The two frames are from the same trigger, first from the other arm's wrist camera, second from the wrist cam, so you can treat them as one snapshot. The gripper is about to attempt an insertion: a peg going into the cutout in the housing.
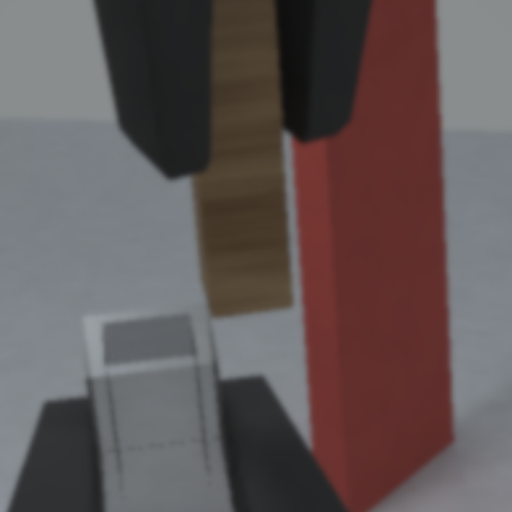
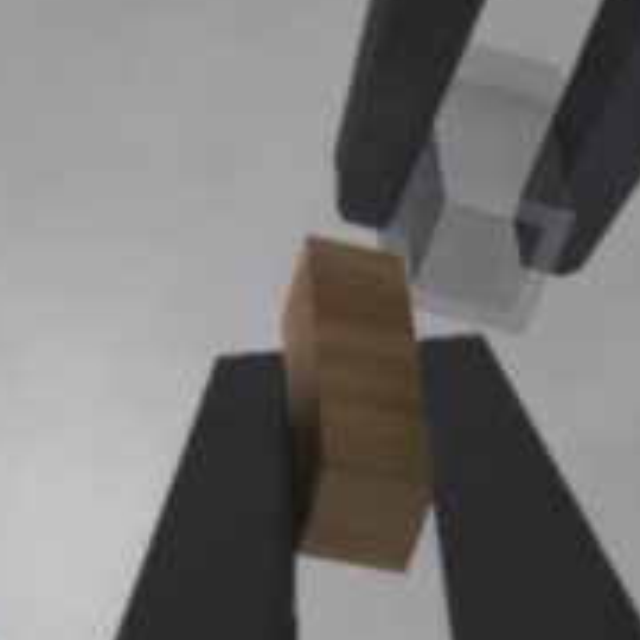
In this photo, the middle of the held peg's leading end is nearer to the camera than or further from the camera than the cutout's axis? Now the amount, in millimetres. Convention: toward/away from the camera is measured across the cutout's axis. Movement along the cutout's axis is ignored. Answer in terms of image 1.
Further, 5.3 mm

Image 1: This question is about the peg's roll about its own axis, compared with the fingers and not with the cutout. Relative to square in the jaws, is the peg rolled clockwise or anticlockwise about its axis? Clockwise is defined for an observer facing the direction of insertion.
Clockwise

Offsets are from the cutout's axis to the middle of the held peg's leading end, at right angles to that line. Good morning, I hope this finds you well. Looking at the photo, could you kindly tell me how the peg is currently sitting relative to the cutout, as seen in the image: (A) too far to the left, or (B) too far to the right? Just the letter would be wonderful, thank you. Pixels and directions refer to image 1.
B

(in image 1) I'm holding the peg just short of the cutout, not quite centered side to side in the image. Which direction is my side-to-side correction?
Leftward.

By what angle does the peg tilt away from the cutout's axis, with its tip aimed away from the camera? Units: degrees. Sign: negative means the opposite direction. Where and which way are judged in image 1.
2
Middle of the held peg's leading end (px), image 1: (246, 295)
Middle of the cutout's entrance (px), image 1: (148, 338)
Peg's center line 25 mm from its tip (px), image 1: (226, 44)
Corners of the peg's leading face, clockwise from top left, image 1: (200, 281), (279, 271), (294, 309), (211, 320)
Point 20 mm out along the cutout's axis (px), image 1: (124, 134)
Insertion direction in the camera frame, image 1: [0.08, 0.89, 0.45]
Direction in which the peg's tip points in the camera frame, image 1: [0.07, 0.87, 0.48]
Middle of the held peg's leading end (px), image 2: (342, 285)
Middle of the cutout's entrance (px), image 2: (479, 258)
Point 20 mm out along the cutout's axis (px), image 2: (507, 407)
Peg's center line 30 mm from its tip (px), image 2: (365, 516)
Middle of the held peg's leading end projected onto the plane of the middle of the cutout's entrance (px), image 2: (341, 280)
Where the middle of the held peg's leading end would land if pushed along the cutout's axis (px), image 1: (247, 302)

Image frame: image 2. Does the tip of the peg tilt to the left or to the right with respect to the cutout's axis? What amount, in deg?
Left, 1 degree
